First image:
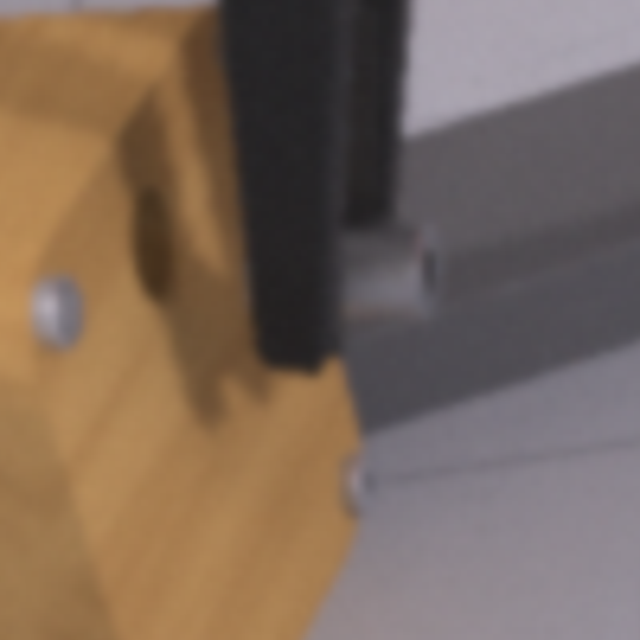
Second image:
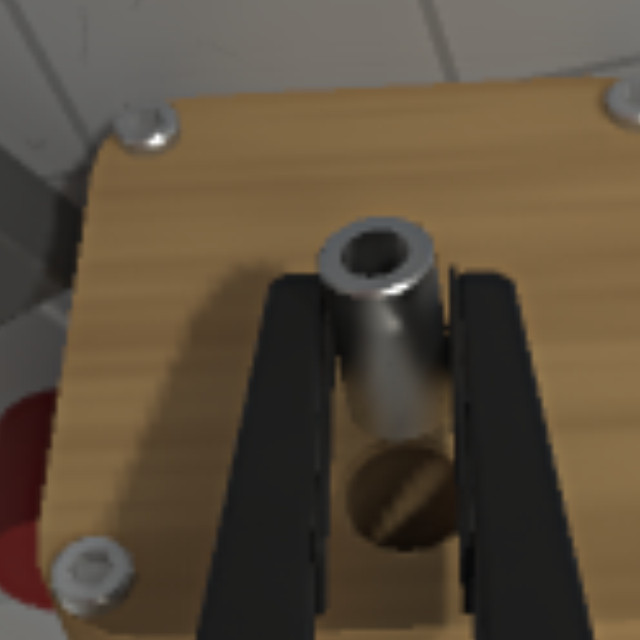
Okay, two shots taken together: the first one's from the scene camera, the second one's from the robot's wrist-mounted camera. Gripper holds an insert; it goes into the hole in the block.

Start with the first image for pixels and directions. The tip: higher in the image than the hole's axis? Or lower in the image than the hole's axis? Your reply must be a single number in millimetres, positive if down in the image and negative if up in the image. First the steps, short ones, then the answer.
Tip at [255, 268], hole at [158, 243]
Gap along the axis ≈ 8.9 mm
Pushed straight in, it lands at [166, 273]
Its miss has a component of 30.4 px down in the image
Scale that way ≈ 10.47 px/mm
Offset = 30.4 / 10.47 = 2.9 mm
Final answer: 2.9

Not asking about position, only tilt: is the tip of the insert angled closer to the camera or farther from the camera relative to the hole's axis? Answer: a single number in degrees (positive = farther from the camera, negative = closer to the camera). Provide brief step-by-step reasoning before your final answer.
Tip at [255, 268]
10 mm back along its center line: [360, 269]
If it were straight, that would be at [356, 263]
The difference has a component of 4.3 px farther from the camera
At about 3.89 px/mm, that's 4.3 / 3.89 = 1.1 mm
Its tail end leans asin(1.1 / 10) = 6° that way, so its tip points closer to the camera
Final answer: -6

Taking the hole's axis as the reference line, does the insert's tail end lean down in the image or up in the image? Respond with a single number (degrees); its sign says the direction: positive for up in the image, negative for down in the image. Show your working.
Tip at [255, 268]
10 mm back along its center line: [360, 269]
If it were straight, that would be at [356, 263]
The difference has a component of 5.8 px down in the image
At about 10.48 px/mm, that's 5.8 / 10.48 = 0.6 mm
Its tail end leans asin(0.6 / 10) = 3° that way, so its tip points up in the image
Final answer: -3

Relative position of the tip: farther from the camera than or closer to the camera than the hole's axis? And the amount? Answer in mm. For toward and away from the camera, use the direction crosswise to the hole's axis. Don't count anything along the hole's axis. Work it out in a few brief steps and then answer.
The first image: tip at [255, 268], hole at [158, 243]
The second image: tip at [402, 398], hole at [407, 492]
Let g be the gap along the axis, d the offset away from the first image's camera, and s the offset downward in the first image
s ≈ 2.9 mm
In the first image it looks 8.8 mm out along the axis: 0.92 g + 0.39 d = 8.8
In the second image it looks 0.3 mm across the axis (right is positive): -0.83 d + 0.56 s = 0.3
Solving: g = 8.9 mm, d = 1.6 mm
Final answer: Farther, 1.6 mm
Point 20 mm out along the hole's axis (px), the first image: [360, 232]
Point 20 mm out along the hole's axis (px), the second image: [393, 346]
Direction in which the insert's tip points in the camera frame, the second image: [0.14, 0.75, 0.65]
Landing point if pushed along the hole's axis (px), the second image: [407, 460]

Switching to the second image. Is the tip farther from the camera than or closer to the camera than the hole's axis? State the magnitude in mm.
Farther, 3.3 mm
